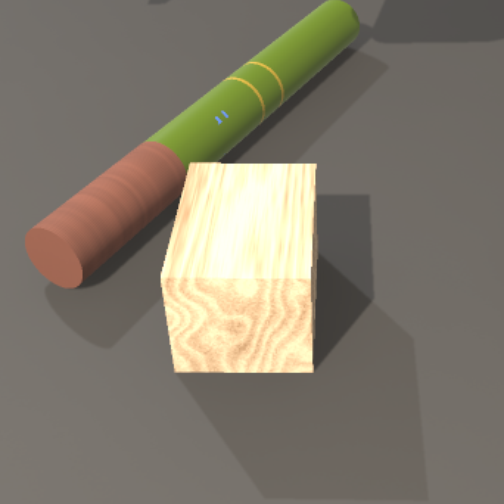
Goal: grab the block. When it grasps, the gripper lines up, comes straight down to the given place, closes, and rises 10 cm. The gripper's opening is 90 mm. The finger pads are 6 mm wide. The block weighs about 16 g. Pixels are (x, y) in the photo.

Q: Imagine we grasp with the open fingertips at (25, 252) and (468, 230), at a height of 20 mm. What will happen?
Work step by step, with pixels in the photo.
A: Way in: clear.
The fingers overlap it by 5 mm from their tips.
Width at the pads: 27 mm
Once gripped, the pads press on it about 5° from head-on.
Weight: about 16 g
Center of mass: (248, 263), 2 mm horizontally from the middle of where it's gripped
The pads can hold that.
Answer: It's held firmly, and lifts cleanly.
